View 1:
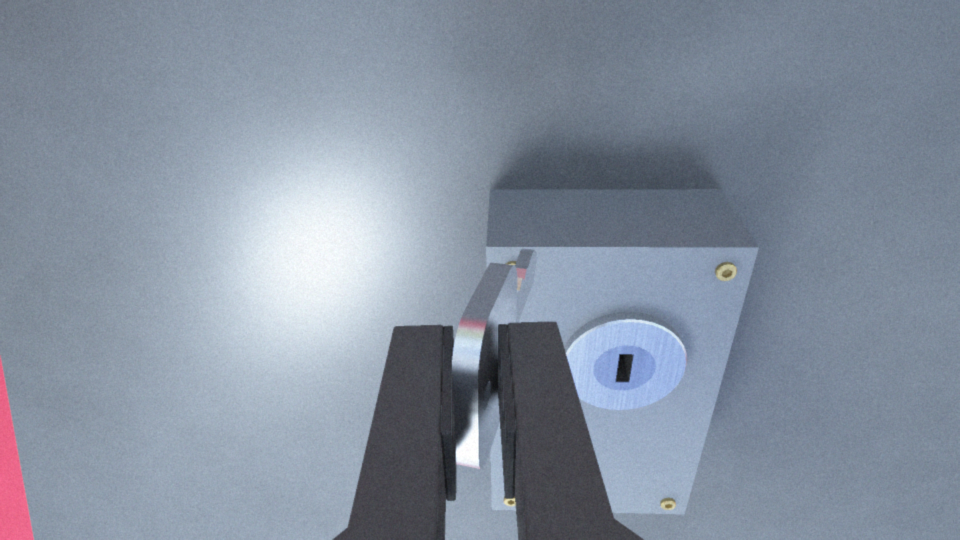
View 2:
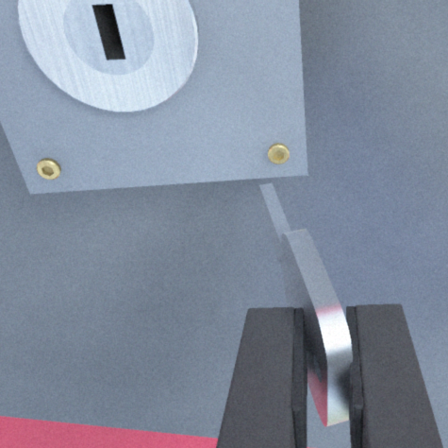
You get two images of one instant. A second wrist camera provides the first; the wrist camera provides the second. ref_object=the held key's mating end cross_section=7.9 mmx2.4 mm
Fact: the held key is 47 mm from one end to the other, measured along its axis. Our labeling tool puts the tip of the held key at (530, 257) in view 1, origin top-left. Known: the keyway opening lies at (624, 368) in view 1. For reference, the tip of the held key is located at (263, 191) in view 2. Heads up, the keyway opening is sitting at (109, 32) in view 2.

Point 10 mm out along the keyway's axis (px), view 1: (631, 401)
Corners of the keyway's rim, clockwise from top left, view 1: (619, 353), (633, 354), (629, 382), (615, 382)
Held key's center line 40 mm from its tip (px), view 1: (479, 382)
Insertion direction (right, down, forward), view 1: [0.04, -0.57, 0.82]
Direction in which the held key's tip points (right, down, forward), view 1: [0.25, -0.46, 0.85]
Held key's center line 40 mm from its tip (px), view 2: (323, 353)
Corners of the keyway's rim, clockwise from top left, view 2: (91, 4), (112, 3), (126, 59), (106, 60)
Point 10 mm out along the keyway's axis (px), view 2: (95, 54)
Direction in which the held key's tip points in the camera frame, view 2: [-0.30, -0.67, 0.68]
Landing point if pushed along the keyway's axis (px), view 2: (263, 187)
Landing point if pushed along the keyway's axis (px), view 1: (530, 253)
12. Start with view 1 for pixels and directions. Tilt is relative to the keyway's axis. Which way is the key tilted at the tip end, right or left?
Right
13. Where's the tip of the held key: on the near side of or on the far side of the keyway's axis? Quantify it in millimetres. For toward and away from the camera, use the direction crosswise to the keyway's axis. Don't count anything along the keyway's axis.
Near side, 34.3 mm
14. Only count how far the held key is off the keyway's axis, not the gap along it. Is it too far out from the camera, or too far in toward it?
Too far in toward the camera, 34.3 mm.
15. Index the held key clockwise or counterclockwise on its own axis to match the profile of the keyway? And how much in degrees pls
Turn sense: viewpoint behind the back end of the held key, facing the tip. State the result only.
0 deg
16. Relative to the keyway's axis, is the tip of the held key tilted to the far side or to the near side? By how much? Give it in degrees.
Far side, 8 deg
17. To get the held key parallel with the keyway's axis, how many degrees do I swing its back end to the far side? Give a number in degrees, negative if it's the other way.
+8
